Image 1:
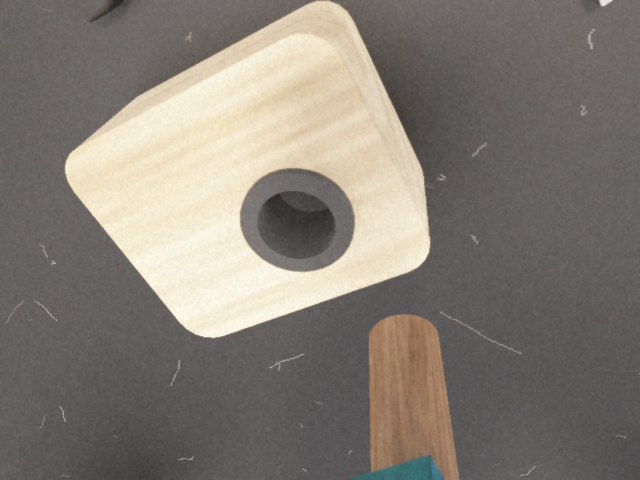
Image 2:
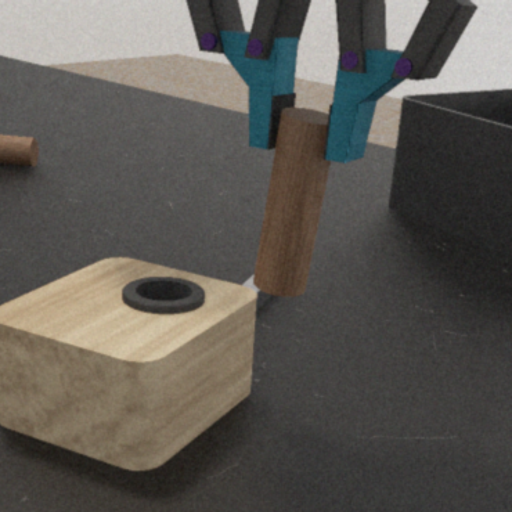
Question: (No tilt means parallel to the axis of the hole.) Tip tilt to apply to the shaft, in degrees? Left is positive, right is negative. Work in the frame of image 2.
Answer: -6°
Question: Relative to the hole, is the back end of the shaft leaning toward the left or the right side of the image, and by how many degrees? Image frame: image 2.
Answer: Toward the right side, 6 degrees
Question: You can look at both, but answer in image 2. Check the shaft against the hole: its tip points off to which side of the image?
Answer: Left
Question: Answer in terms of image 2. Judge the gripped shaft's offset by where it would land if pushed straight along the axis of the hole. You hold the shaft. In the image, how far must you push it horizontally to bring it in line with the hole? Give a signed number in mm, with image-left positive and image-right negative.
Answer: +36.8 mm
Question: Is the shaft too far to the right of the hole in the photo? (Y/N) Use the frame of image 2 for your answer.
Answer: Y
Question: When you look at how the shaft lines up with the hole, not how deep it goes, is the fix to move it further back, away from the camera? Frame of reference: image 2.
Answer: Yes
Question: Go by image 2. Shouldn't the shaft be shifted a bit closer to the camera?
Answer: No
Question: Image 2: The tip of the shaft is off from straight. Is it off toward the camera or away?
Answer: away
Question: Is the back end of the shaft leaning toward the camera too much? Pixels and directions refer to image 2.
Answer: Yes
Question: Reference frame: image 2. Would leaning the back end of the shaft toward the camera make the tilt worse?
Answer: Yes
